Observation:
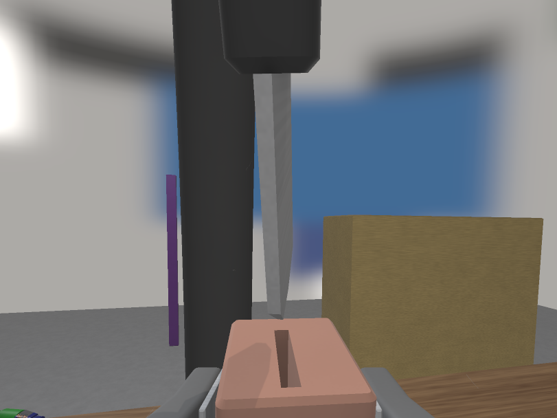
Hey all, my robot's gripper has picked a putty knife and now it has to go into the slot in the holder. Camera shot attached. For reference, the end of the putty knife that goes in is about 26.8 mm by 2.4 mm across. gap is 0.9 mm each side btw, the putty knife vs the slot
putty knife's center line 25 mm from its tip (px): (280, 200)
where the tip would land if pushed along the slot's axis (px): (282, 357)
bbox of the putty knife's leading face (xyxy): [277, 288, 288, 319]
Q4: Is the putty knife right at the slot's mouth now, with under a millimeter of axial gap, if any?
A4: no
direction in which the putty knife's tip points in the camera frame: [0.02, 0.88, 0.48]
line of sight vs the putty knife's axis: 52°
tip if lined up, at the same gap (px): (286, 300)
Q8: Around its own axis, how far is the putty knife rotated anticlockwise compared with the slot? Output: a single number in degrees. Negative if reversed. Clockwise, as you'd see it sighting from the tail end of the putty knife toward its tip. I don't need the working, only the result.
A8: -11
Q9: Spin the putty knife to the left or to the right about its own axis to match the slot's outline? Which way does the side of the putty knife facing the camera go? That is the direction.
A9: right
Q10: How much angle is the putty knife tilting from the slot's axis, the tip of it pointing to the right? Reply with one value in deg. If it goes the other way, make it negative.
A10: 2
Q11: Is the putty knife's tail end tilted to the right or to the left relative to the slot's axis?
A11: left
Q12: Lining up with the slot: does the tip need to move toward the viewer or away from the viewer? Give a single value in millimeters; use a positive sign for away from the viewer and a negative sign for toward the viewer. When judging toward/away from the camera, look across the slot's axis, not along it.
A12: 1.9
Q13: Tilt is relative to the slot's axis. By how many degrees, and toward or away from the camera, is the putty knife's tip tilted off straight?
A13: 20 degrees, away from the camera.
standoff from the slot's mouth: 13.3 mm
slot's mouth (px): (285, 353)
